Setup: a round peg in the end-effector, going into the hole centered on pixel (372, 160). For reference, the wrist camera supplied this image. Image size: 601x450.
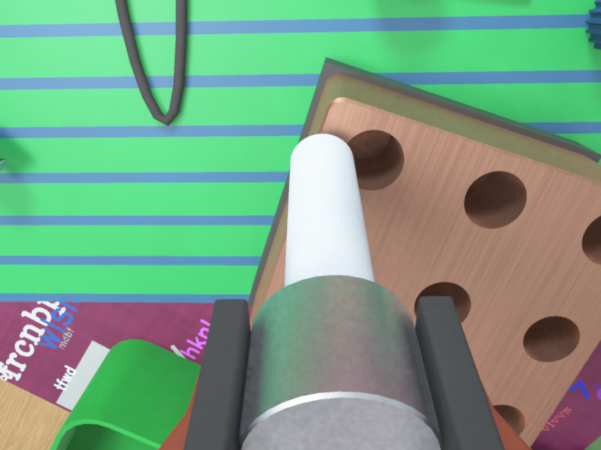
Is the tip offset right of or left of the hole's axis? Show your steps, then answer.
Tip at [321, 161], hole at [372, 160]
Gap along the axis ≈ 4.7 mm
Pushed straight in, it lands at [322, 157]
Its miss has a component of 49.5 px left
Scale that way ≈ 3.38 px/mm
Offset = 49.5 / 3.38 = 14.6 mm
Final answer: Left
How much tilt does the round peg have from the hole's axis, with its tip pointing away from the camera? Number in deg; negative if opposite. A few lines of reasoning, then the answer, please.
If it were straight, the round peg would be seen about 16° from end-on
It's seen about 27° from end-on
Its rear end leans 27 - 16 = 11° away from the camera, so its tip points toward the camera
Final answer: -11
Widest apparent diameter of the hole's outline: 64 px
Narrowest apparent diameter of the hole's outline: 60 px
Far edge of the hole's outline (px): [376, 190]
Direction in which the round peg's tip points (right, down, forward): [0.01, -0.56, 0.83]
